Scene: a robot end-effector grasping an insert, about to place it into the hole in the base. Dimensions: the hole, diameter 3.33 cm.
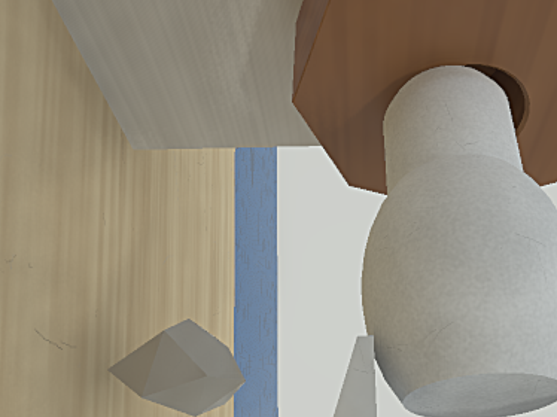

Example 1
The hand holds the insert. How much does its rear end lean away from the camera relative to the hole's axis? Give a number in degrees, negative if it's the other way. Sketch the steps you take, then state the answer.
If it were straight, the insert would be seen about 43° from end-on
It's seen about 43° from end-on
Its rear end leans 43 - 43 = 0°
So: 0
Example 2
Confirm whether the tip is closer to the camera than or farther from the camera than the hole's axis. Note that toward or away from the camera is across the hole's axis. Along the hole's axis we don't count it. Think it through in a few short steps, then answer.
Tip at (443, 110), hole at (460, 121)
Gap along the axis ≈ 0.7 mm
Pushed straight in, it lands at (443, 108)
Its miss has a component of 16.4 px closer to the camera
Scale that way ≈ 2.9 px/mm
Offset = 16.4 / 2.9 = 5.7 mm
So: Closer
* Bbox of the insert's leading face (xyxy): [391, 65, 497, 148]
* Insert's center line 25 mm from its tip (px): (454, 187)
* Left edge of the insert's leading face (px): (392, 121)
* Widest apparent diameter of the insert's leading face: 108 px
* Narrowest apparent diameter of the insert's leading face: 80 px
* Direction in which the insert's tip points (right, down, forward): [-0.02, -0.89, 0.46]
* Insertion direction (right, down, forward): [-0.02, -0.89, 0.46]
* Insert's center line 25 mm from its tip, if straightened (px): (454, 187)
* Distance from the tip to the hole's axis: 6.9 mm
